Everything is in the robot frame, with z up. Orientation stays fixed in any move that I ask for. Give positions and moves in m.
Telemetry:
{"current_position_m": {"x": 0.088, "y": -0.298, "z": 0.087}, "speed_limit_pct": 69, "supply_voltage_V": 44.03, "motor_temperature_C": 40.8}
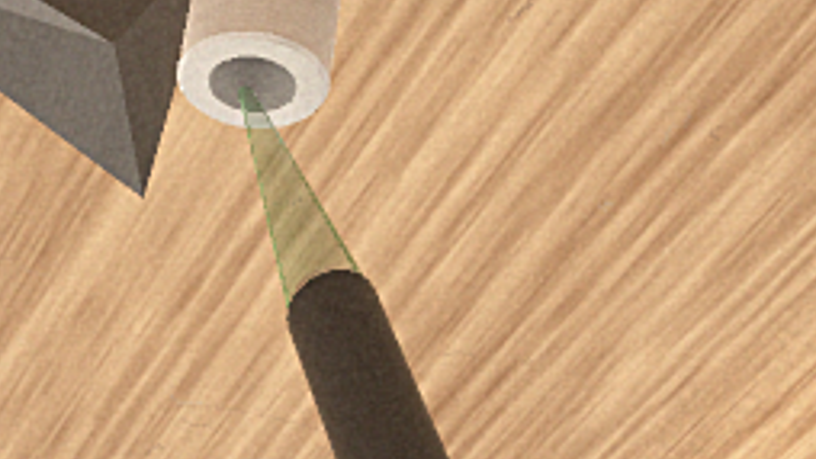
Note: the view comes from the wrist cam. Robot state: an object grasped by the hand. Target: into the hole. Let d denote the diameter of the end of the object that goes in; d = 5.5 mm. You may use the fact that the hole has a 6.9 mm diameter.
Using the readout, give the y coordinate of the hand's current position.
-0.298

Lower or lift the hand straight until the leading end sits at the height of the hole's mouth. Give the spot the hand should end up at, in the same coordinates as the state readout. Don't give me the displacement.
{"x": 0.088, "y": -0.298, "z": 0.087}
